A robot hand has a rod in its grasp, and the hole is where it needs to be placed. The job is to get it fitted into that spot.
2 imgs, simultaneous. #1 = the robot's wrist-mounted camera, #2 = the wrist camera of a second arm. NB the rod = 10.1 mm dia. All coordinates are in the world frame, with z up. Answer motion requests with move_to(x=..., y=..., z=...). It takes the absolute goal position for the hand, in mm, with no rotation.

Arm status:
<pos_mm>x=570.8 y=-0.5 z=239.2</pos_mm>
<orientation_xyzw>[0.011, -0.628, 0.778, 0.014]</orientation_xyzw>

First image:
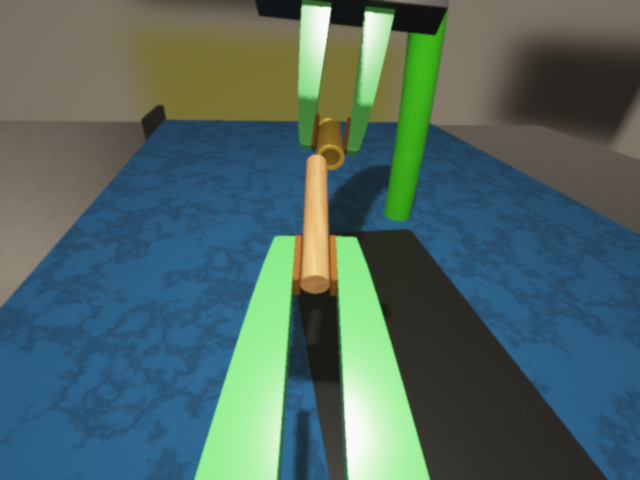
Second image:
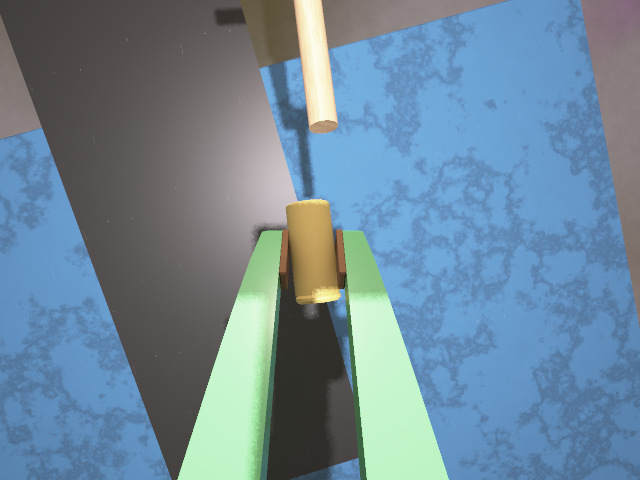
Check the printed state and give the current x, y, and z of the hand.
x=570.8 y=-0.5 z=239.2
